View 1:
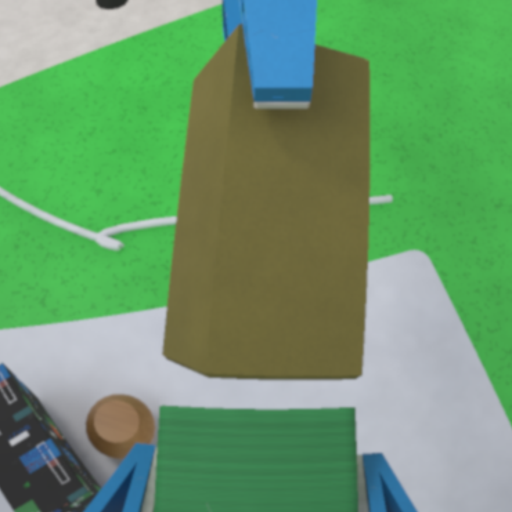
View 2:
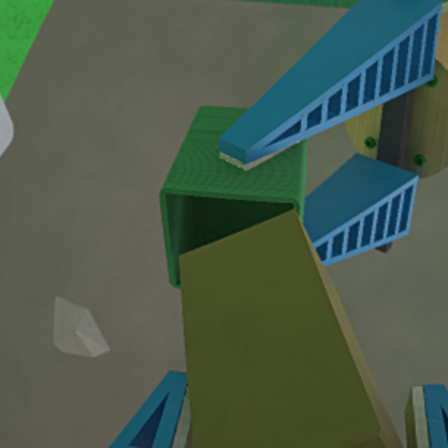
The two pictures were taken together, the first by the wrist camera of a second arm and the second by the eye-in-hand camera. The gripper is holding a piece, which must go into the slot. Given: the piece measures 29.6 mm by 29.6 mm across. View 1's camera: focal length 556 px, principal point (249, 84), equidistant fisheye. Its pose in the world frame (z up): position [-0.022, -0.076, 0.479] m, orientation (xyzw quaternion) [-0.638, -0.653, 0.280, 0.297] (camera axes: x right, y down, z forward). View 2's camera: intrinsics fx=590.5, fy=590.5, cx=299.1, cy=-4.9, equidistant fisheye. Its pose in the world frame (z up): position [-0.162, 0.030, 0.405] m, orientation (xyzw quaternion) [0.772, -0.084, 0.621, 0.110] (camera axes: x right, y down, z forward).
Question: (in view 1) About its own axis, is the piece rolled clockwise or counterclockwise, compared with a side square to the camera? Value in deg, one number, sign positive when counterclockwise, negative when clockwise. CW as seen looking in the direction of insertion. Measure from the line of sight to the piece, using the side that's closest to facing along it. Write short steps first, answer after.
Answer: Across its leading end, its midline runs from (184, 367) to (318, 372)
Square to the camera, that would run from (182, 364) to (326, 375)
So it's rolled about 23° counterclockwise
=> 23
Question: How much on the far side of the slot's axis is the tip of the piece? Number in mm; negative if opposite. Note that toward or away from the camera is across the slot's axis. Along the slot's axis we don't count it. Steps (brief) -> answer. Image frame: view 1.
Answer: View 1: leading end at (254, 371), slot at (256, 416)
View 2: leading end at (260, 273), slot at (230, 247)
Let g be the gap along the axis, d the offset away from view 1's camera, and s the offset to the right in view 1
s ≈ -0.4 mm
In view 1 it looks 9.1 mm out along the axis: 1.0 g - 0.08 d = 9.1
In view 2 it looks 8.7 mm across the axis (right is positive): -0.98 d - 0.19 s = 8.7
Solving: g = 8.4 mm, d = -8.8 mm
=> -8.8
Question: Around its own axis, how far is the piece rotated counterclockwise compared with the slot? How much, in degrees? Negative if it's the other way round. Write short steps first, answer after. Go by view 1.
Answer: Across its leading end, its midline runs from (184, 367) to (318, 372)
Matched to the slot, that would run from (182, 364) to (326, 375)
So it's rolled about 22° counterclockwise
=> 22
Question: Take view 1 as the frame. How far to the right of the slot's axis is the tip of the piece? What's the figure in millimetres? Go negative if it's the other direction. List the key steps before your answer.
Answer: Leading end at (254, 371), slot at (256, 416)
Gap along the axis ≈ 8.4 mm
Pushed straight in, it lands at (254, 412)
Its miss has a component of 1.9 px left
Scale that way ≈ 5.13 px/mm
Offset = 1.9 / 5.13 = 0.4 mm
=> -0.4
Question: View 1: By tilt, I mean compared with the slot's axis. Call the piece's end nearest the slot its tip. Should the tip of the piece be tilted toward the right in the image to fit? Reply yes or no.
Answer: yes
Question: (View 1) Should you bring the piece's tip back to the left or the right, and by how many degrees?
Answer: The right, 4°
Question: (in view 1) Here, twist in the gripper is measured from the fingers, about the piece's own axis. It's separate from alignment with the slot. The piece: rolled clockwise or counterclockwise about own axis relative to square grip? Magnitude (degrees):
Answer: Counterclockwise, 23°
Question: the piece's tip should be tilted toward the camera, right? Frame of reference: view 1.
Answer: yes
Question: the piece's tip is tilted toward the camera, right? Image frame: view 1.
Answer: no
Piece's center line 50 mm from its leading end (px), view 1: (272, 130)
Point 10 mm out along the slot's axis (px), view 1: (256, 370)
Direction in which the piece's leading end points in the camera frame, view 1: [-0.08, 0.91, -0.41]
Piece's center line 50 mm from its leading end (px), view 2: (303, 434)
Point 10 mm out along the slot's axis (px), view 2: (224, 273)
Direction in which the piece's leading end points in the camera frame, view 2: [-0.20, -0.22, 0.96]
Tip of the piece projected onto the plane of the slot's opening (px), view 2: (264, 251)
